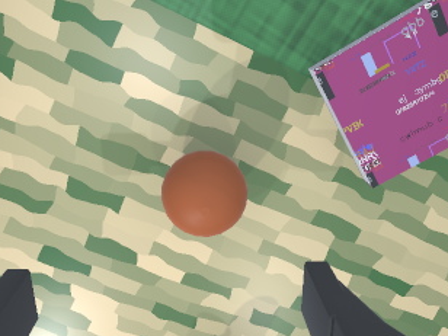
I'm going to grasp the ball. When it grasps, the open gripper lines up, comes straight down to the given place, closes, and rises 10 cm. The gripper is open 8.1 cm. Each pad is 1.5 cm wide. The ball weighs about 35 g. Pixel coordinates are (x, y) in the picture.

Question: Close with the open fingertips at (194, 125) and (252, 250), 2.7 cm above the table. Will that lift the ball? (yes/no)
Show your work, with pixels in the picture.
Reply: Way in: clear.
The fingers overlap it by 2.1 cm from their tips.
Width at the pads: 4.5 cm
Once gripped, the pads press on it about 15° from head-on.
Weight: about 35 g
Center of mass: (204, 193), 1.1 cm horizontally from the middle of where it's gripped
The pads can hold that.
Answer: yes
